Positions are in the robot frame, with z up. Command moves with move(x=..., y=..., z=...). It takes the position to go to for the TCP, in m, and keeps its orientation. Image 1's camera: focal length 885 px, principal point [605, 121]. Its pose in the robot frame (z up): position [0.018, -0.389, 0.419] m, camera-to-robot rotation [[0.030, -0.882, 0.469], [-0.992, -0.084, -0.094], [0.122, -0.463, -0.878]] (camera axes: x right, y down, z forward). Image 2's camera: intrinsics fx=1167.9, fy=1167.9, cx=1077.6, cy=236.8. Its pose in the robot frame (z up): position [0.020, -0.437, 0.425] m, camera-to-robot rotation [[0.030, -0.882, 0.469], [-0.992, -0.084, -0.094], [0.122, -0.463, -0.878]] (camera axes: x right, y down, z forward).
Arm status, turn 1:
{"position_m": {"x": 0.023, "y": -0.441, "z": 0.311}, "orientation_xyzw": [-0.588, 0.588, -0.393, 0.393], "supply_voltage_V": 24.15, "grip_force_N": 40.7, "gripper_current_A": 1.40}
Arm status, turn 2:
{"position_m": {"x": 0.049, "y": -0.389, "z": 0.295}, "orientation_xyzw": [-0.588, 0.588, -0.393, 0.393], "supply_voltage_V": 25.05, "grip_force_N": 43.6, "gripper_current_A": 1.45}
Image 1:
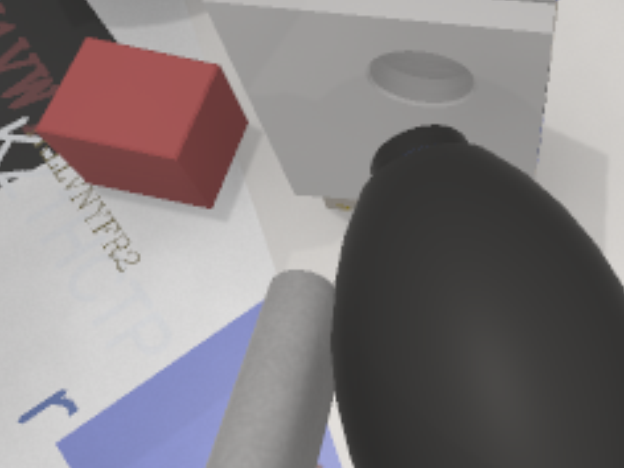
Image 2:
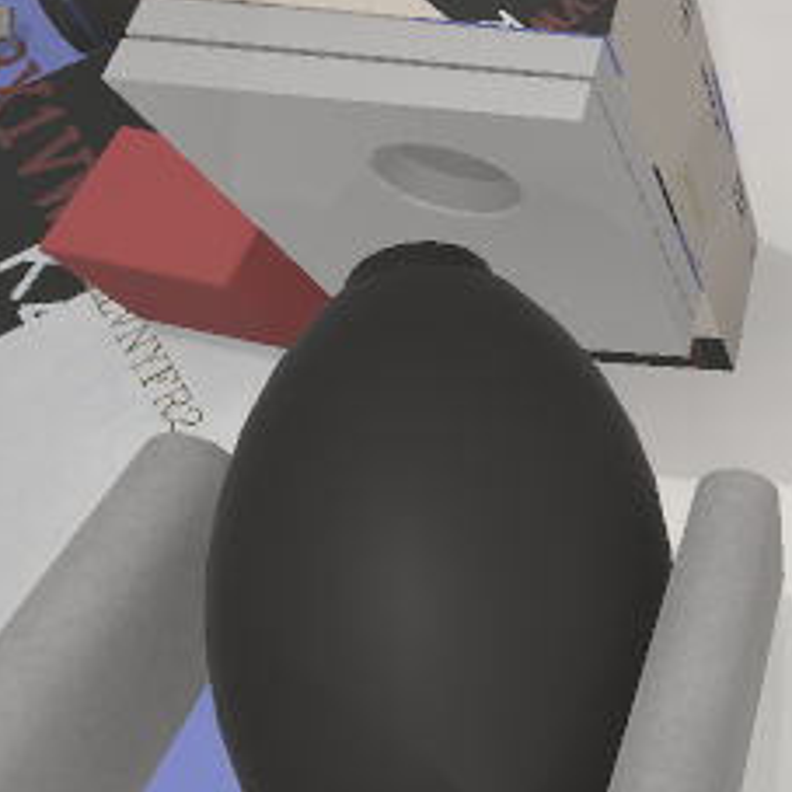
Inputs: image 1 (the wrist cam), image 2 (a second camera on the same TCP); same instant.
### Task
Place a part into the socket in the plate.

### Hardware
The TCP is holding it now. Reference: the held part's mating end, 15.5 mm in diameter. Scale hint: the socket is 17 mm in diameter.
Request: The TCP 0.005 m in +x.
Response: move(x=0.054, y=-0.389, z=0.295)
